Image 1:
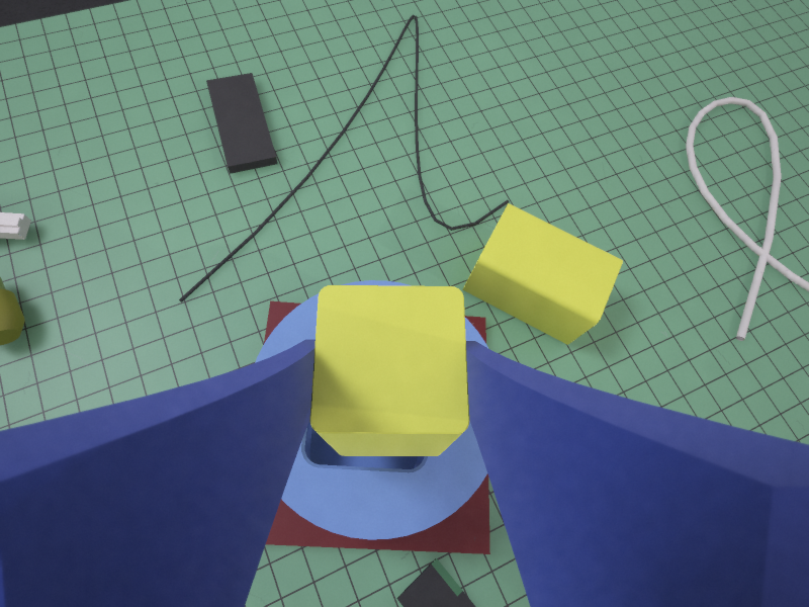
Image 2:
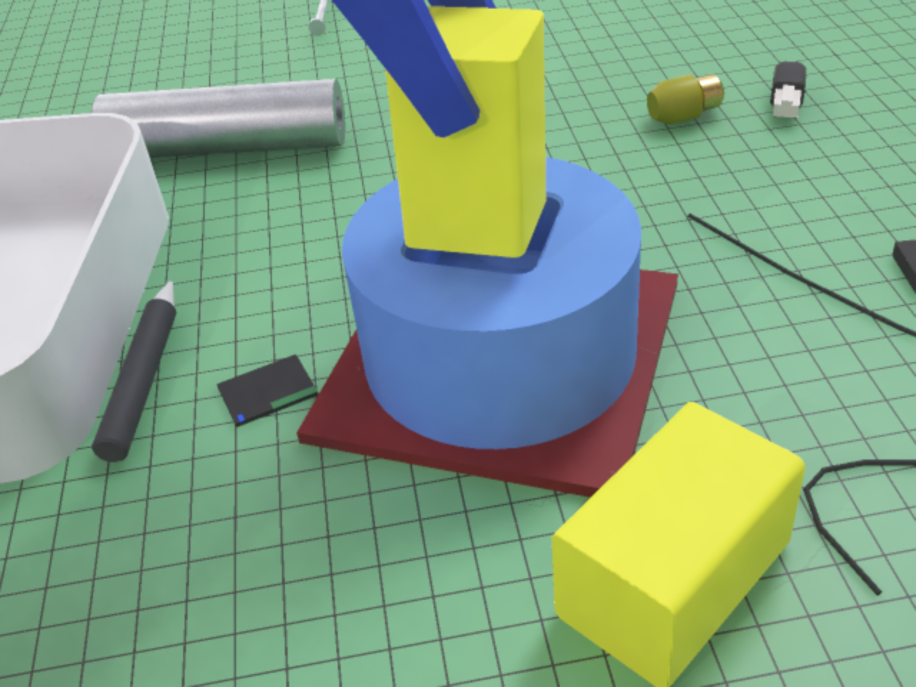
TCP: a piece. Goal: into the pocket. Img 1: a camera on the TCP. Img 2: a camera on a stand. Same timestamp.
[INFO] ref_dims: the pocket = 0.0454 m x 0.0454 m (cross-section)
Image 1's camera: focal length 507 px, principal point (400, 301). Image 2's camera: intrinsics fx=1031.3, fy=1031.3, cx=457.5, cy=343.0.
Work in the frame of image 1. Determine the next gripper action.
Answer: Tilt the piece's rear end 4.1 deg right, pivoting on its tip. Twist it 2.5 deg clockwise, as seen from its rear end. Shift the piece 7.9 mm left. Then push it straight in.
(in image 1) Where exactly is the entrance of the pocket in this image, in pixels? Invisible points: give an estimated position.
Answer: (368, 405)
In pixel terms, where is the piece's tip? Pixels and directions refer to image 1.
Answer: (390, 401)
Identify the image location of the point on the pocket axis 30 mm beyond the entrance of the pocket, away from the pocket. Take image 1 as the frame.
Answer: (371, 389)
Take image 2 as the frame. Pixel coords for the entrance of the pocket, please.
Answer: (483, 225)
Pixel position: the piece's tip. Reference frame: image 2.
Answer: (477, 221)
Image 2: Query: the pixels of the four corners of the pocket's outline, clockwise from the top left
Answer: (441, 182), (564, 195), (531, 274), (399, 257)
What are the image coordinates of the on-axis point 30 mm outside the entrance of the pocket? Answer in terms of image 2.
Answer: (477, 149)
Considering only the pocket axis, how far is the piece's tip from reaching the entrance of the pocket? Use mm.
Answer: 7.5 mm
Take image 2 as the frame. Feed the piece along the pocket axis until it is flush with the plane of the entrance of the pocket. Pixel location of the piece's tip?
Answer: (479, 239)
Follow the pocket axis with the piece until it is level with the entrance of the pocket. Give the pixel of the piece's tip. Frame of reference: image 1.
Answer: (388, 405)
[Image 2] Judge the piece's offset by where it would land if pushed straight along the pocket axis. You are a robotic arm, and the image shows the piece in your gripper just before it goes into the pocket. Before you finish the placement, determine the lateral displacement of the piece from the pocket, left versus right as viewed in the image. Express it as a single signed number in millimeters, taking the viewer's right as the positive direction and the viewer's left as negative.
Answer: -2.0 mm
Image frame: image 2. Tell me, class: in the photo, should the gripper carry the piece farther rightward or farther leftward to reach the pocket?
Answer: It should carry it farther rightward.
